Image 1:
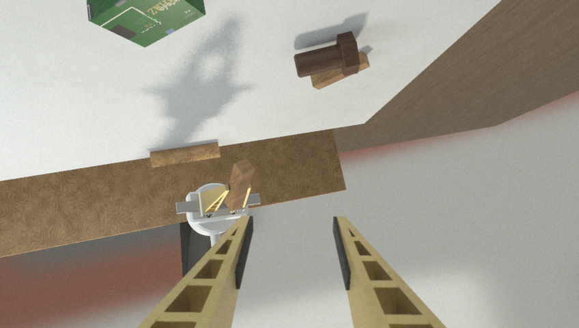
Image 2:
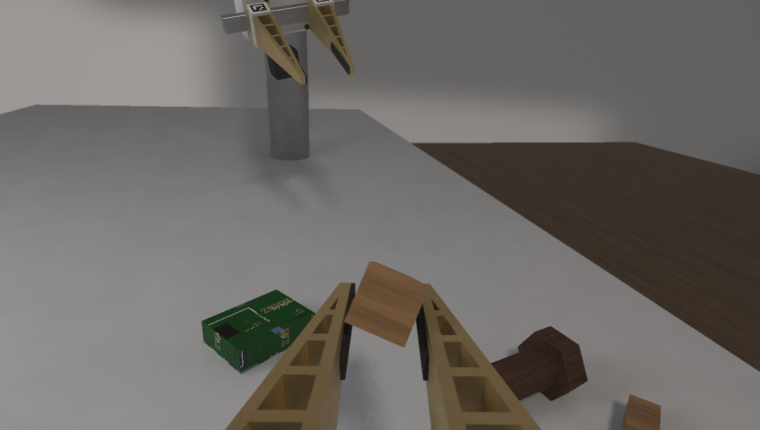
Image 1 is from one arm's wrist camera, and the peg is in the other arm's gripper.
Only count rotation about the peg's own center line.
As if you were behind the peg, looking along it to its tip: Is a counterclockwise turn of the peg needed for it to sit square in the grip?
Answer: Yes
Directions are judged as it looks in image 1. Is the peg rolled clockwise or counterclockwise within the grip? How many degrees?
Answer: 23° counterclockwise
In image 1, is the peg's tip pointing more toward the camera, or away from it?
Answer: Toward
